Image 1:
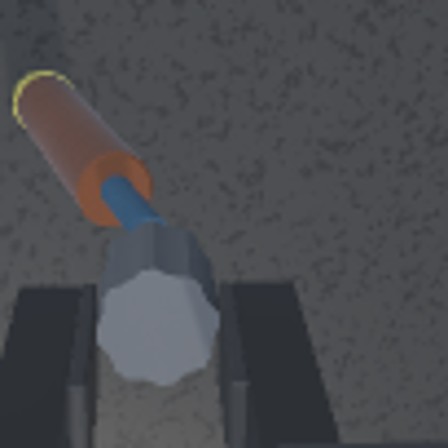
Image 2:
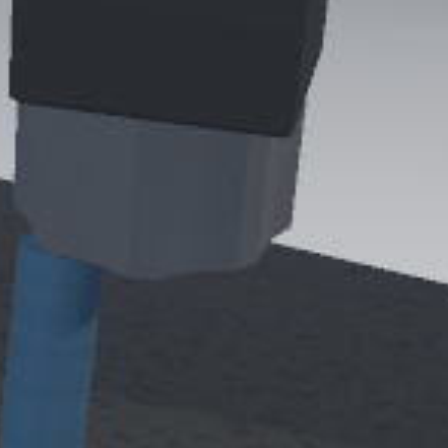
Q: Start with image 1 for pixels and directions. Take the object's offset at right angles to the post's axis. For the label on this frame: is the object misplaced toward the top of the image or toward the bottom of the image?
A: Bottom
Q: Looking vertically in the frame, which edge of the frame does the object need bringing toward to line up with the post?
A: The top edge
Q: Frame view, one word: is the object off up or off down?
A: down
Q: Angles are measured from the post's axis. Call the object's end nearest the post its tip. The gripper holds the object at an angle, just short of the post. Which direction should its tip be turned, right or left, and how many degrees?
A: Left, 14 degrees
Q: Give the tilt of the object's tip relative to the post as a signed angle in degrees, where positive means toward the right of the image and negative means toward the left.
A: +14°
